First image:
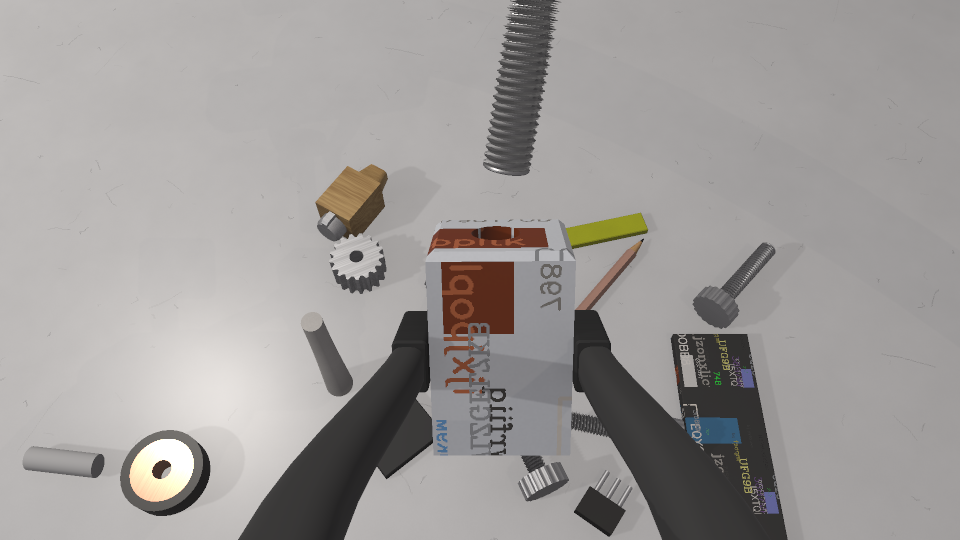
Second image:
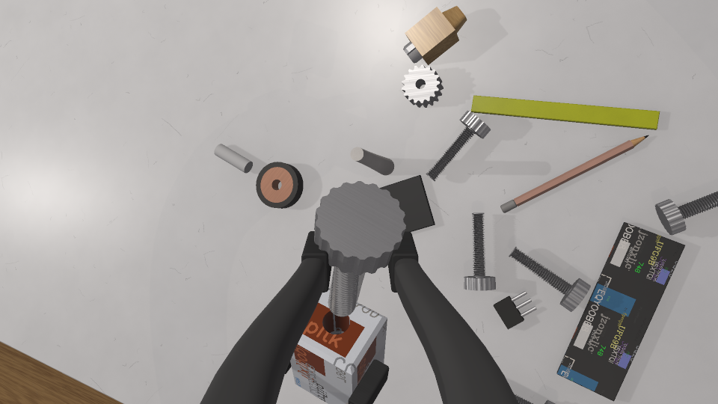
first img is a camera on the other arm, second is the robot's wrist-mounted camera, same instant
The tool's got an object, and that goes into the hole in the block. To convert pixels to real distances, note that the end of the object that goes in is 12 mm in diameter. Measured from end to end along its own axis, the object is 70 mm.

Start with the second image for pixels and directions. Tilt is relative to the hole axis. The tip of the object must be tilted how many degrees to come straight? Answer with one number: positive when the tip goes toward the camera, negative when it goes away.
+8.5°
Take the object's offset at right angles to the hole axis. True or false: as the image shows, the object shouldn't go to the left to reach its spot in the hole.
False
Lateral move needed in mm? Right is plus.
-3 mm
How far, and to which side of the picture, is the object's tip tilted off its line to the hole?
5.8° to the left
